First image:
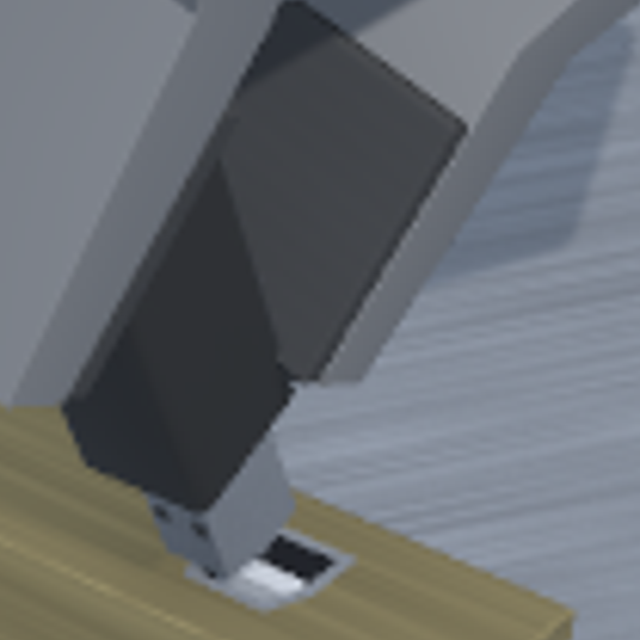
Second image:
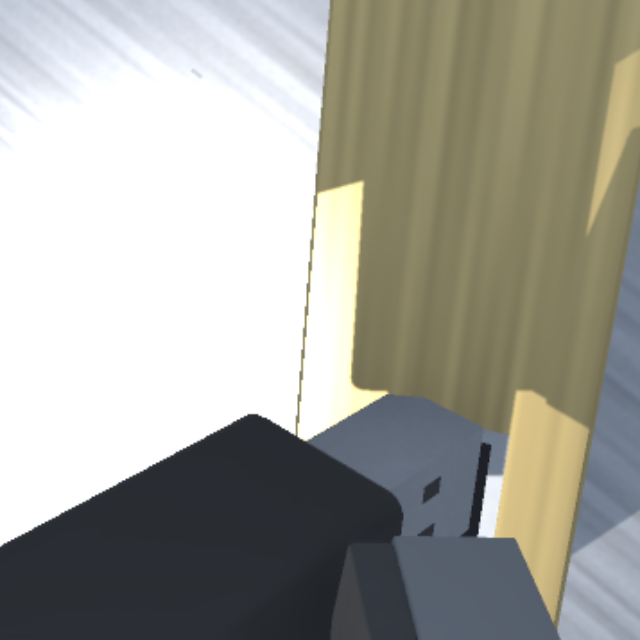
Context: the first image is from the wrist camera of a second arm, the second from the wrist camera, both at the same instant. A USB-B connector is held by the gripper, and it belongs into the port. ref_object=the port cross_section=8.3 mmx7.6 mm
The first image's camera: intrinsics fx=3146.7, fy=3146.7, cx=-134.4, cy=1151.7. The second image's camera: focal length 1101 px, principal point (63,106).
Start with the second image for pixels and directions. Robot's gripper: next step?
Tilt the USB-B connector's rear end 25° right, pivoting on its tip. Shift the USB-B connector 3 mm away from the camera. Then push it straight in.
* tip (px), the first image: (225,528)
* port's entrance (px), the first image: (262,563)
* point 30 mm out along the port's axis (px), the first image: (292,188)
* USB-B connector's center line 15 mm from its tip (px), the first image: (179,404)
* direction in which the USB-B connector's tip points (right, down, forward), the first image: [0.31, 0.40, 0.86]
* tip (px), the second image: (429,451)
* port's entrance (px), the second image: (427,479)
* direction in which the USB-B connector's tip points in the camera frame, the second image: [0.77, -0.19, 0.60]
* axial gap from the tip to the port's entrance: 2 mm
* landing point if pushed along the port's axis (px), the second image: (432,438)
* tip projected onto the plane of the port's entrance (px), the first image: (224,547)
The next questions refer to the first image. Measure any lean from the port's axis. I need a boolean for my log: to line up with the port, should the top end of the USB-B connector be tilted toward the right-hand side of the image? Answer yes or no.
yes
